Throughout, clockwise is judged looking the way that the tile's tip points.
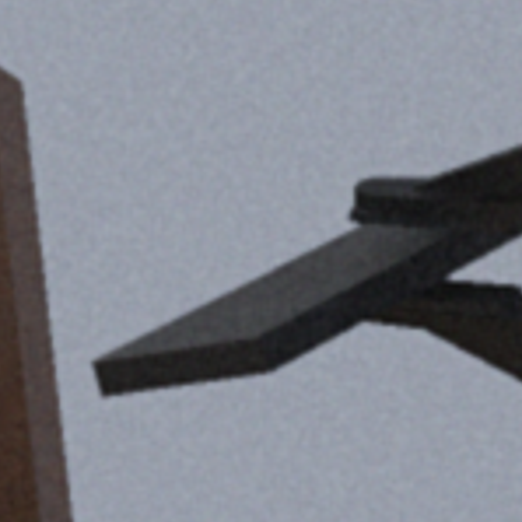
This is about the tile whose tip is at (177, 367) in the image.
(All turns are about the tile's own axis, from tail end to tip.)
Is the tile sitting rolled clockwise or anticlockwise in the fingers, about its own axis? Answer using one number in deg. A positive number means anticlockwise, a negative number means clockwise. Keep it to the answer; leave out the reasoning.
-19
